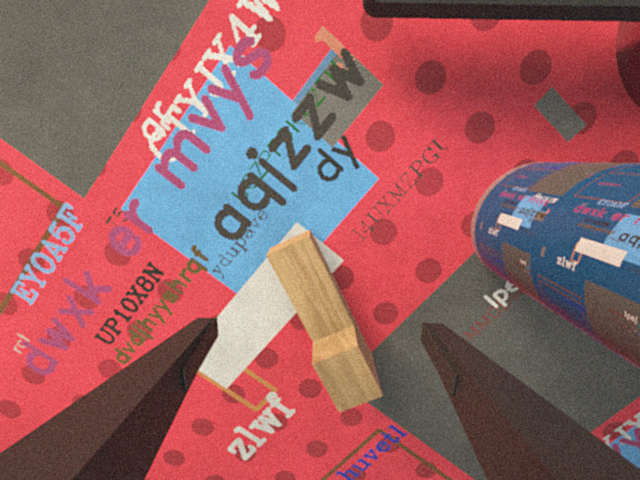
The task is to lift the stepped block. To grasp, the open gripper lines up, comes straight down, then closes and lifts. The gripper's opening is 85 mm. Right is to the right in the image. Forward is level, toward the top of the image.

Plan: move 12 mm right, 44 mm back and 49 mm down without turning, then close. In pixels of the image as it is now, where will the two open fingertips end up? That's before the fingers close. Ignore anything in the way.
(270, 346) and (409, 350)

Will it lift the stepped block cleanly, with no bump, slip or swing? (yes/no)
yes

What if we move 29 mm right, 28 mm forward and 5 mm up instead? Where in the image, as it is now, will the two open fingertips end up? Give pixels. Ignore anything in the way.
(283, 268) and (509, 274)

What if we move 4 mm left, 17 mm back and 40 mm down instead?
(238, 314) and (388, 317)

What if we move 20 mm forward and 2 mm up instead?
(212, 283) and (427, 288)

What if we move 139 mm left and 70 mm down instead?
(39, 266) and (171, 269)

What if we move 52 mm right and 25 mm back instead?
(341, 376) and (534, 380)

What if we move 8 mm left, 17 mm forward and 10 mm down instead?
(204, 279) and (399, 283)

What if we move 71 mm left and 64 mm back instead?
(80, 444) and (259, 448)
